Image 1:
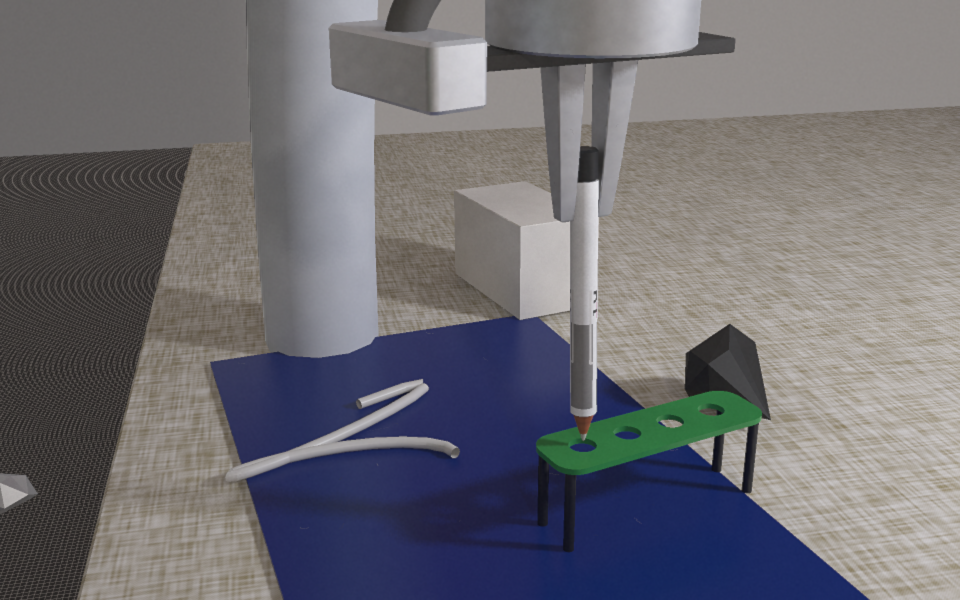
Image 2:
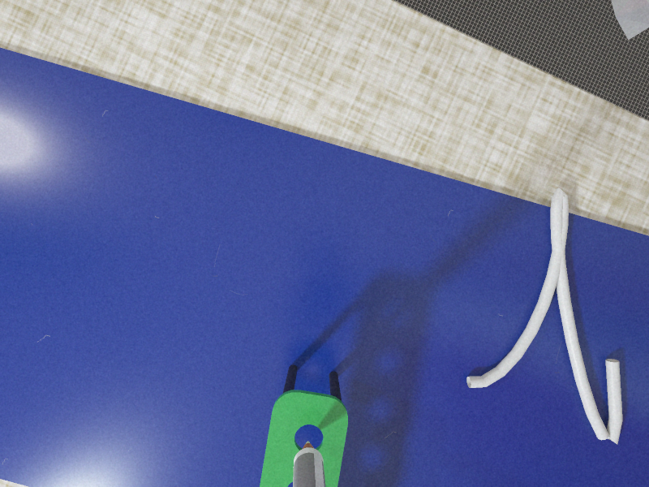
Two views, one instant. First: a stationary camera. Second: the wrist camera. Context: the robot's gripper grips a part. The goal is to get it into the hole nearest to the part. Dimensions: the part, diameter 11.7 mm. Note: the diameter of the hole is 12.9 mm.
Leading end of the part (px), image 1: [583, 439]
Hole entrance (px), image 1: [582, 445]
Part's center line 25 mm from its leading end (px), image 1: [583, 389]
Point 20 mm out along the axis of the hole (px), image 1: [583, 405]
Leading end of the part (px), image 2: [307, 442]
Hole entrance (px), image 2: [308, 439]
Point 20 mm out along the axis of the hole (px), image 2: [307, 466]
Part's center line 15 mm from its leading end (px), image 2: [308, 463]
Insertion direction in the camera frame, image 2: [-0.02, 0.00, 1.00]
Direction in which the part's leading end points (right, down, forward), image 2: [-0.06, -0.01, 1.00]
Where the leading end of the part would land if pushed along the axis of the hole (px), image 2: [308, 438]
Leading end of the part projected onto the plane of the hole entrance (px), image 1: [583, 445]
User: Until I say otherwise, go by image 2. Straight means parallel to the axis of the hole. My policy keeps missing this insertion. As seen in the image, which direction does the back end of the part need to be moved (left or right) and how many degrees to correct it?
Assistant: Left, 3 degrees
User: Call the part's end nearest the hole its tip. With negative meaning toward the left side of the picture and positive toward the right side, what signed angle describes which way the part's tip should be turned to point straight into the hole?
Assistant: +3°
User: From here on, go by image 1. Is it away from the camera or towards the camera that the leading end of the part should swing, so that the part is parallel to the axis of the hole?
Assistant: Away
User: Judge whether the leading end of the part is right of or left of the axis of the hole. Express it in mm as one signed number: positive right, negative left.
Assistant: 0
